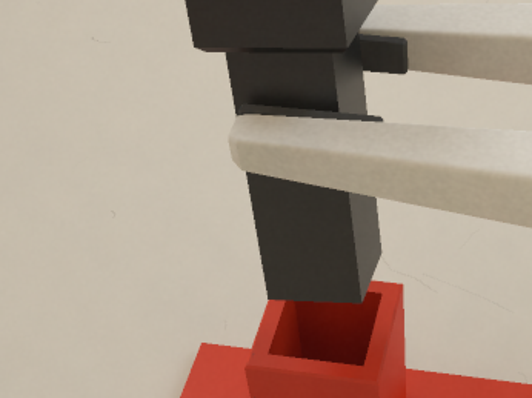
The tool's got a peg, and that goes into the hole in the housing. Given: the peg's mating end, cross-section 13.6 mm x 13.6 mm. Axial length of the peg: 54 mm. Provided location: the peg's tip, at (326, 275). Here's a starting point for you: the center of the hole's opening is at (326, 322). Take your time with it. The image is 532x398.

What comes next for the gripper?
Swing the peg's tail end 16° toward the viewer, pivoting on its tip. Move the peg 1 mm to the left and 1 mm away from the viewer. Then push it straight in.
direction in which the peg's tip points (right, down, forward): [0.04, 0.85, 0.53]
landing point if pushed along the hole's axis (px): (331, 325)
